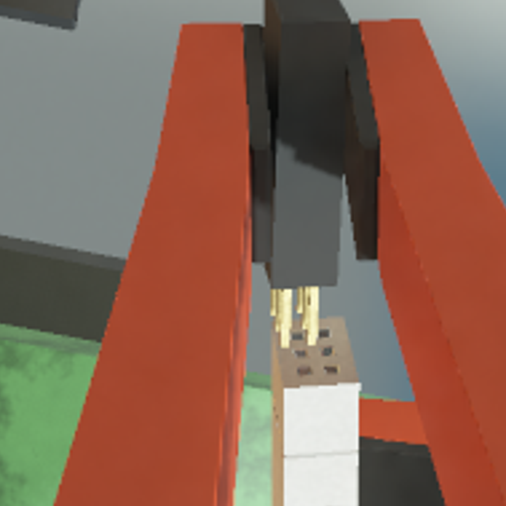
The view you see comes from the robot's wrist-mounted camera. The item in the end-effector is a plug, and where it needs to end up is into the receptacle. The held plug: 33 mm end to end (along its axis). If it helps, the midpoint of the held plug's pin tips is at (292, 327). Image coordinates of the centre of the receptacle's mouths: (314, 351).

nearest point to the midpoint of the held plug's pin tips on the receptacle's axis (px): (314, 327)
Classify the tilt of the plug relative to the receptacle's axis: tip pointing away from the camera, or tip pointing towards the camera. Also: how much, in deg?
towards, 5°
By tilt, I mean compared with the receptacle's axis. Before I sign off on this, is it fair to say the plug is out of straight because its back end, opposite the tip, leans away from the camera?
Yes
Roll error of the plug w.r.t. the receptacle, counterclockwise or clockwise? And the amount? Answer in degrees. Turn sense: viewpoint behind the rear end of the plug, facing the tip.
counterclockwise, 3°
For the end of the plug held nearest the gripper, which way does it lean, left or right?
right
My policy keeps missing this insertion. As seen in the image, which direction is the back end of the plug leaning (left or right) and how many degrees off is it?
Right, 2 degrees
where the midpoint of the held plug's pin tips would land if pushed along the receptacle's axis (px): (292, 351)
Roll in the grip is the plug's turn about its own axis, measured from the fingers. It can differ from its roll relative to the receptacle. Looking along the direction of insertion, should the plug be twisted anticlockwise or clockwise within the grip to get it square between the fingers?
clockwise
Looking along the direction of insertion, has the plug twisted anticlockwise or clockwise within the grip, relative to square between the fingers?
anticlockwise
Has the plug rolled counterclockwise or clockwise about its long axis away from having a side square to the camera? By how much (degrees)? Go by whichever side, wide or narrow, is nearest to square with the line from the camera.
counterclockwise, 12°
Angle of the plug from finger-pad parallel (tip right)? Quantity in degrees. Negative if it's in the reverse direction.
-2
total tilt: 5°
